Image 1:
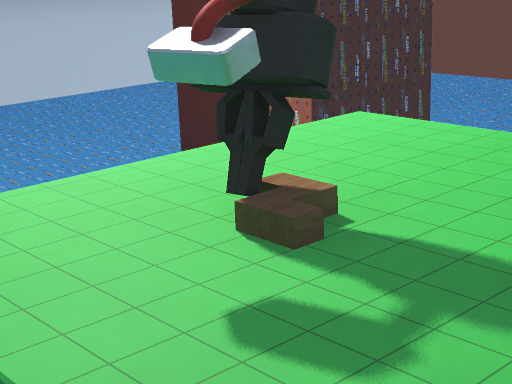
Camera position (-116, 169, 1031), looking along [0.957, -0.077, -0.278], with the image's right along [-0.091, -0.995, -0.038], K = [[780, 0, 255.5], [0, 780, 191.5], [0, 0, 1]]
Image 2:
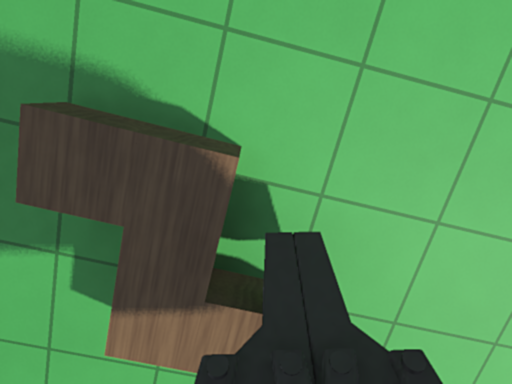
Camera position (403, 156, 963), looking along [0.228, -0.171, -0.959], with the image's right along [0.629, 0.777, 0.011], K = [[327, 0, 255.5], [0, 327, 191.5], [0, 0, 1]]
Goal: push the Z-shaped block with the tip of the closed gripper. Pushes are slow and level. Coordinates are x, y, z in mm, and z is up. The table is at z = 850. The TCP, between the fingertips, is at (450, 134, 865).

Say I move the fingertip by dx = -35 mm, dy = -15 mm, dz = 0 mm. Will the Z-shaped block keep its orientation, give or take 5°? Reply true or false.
false

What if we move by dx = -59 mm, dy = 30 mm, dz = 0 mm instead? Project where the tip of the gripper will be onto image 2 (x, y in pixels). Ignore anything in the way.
(248, 40)

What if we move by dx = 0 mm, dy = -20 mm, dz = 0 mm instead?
(244, 286)

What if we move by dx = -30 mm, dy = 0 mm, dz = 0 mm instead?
(233, 185)
